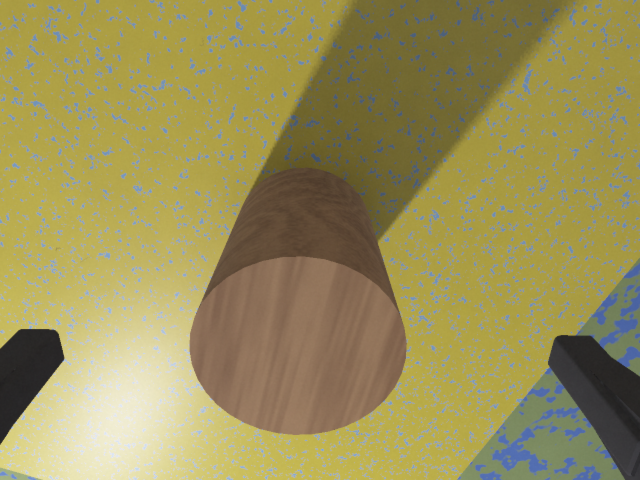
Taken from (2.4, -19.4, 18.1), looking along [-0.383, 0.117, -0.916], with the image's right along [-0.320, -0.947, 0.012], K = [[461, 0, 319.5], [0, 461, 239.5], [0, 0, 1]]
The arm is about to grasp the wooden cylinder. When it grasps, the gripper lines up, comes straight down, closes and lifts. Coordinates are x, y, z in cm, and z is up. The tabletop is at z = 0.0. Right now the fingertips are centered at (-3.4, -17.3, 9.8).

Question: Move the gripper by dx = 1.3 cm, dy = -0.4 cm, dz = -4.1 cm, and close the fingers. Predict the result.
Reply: It slips out as the fingers close.

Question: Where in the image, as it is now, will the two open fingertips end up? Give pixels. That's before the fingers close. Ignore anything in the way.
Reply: (121, 218) and (491, 224)

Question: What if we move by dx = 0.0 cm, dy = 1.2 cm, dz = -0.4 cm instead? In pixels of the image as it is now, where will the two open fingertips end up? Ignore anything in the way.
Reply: (25, 349) and (492, 354)

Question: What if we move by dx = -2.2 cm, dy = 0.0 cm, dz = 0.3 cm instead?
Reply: (106, 427) and (568, 430)
